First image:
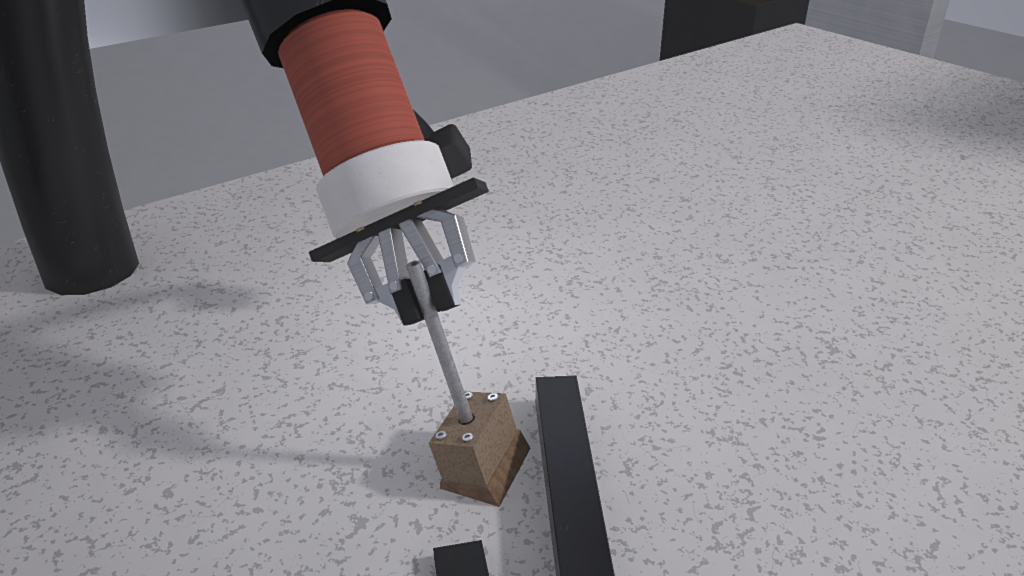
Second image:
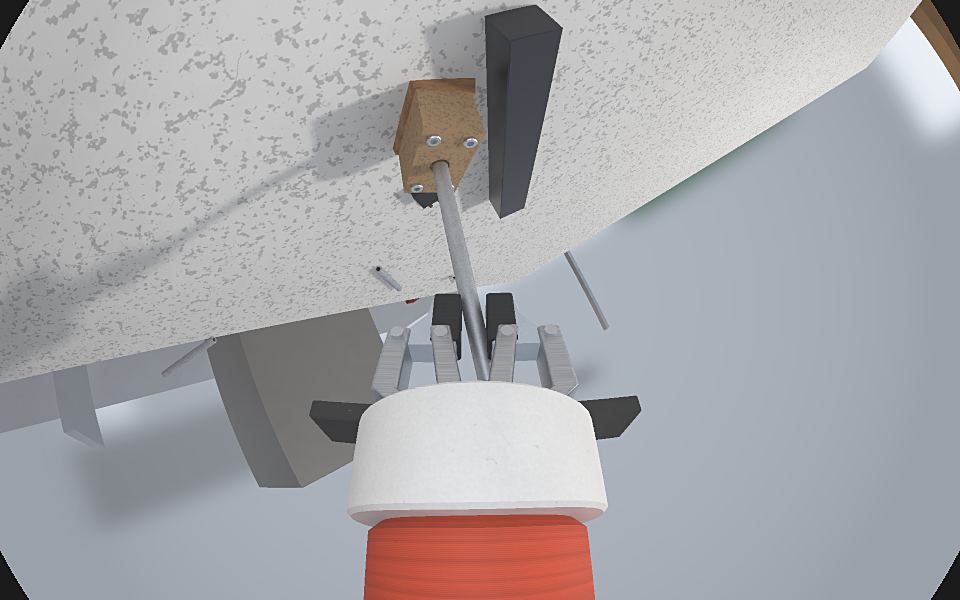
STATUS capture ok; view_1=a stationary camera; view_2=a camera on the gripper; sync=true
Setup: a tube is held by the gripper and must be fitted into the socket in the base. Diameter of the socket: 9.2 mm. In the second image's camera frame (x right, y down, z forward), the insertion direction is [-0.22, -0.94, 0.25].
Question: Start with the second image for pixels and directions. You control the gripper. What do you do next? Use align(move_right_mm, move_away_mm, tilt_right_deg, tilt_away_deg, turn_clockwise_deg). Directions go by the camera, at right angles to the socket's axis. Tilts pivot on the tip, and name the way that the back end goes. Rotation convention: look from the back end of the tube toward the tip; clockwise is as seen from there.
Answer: align(0.0, 0.0, 0, 0, 0)

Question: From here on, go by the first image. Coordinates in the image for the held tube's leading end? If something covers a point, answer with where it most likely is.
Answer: (466, 418)

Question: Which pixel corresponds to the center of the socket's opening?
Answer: (466, 419)

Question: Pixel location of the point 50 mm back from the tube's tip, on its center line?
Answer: (440, 344)

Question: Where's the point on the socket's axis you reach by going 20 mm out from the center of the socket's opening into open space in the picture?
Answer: (456, 390)

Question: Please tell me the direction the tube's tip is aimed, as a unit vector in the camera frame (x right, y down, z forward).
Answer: [0.25, 0.86, 0.45]

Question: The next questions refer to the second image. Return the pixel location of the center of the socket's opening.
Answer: (439, 166)

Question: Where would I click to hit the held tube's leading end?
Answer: (439, 166)

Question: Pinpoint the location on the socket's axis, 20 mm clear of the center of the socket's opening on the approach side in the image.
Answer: (447, 200)

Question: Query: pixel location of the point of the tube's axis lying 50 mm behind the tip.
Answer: (460, 261)

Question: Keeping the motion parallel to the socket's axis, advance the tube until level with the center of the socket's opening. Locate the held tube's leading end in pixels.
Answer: (439, 166)

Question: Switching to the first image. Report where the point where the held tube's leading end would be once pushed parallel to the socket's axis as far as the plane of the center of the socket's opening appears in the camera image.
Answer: (466, 419)
